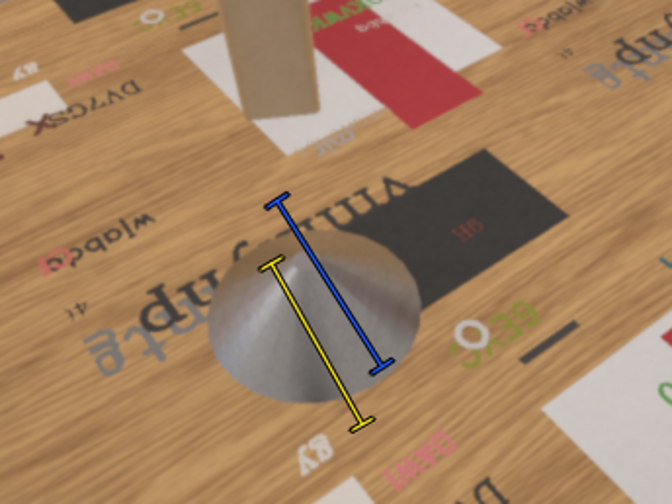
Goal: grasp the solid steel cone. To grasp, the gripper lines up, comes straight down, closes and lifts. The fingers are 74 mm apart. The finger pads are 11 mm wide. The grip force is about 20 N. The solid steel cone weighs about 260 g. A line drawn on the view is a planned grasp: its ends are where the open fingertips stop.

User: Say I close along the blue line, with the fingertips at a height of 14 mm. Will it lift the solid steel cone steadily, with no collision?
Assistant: No
